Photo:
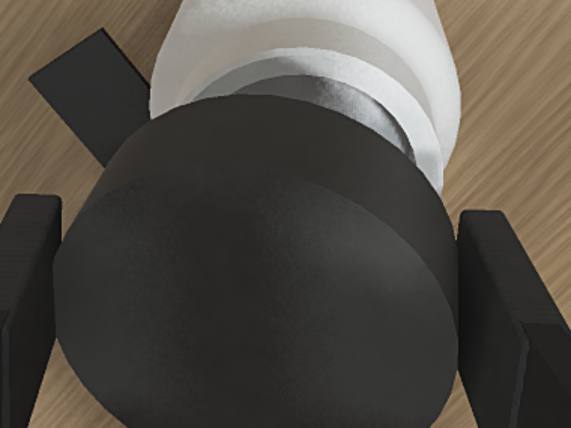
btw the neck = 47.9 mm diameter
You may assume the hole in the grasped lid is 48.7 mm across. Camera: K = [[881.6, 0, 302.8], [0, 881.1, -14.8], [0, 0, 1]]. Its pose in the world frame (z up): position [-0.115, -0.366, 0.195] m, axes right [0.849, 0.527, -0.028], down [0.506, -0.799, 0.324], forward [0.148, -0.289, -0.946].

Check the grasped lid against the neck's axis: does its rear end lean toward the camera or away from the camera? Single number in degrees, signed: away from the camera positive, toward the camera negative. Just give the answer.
6
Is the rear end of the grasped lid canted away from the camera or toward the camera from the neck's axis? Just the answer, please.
away
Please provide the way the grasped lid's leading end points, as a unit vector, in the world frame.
[0.06, 0.15, -0.99]
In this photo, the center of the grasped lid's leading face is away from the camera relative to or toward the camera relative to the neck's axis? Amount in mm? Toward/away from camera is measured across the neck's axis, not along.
toward, 0.5 mm
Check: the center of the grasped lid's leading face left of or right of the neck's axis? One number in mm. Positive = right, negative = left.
-3.6
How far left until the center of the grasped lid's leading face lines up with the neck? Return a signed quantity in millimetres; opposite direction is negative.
-3.6
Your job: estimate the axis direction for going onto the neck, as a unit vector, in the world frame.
[0.00, 0.00, -1.00]
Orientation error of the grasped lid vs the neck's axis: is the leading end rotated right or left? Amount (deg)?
right, 7°
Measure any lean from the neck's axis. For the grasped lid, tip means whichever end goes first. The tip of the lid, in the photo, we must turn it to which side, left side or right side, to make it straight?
left
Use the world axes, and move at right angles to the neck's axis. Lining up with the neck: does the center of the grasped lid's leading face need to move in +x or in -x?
+x
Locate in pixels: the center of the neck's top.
[300, 181]
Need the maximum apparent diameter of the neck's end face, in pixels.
274 px
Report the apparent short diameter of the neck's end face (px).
238 px
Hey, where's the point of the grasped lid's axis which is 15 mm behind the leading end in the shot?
[249, 330]
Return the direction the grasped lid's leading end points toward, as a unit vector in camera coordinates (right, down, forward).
[0.16, -0.41, 0.90]
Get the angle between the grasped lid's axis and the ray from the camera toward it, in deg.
43°
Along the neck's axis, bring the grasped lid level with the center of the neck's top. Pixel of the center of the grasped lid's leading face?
[278, 177]
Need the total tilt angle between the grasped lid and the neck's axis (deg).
9°
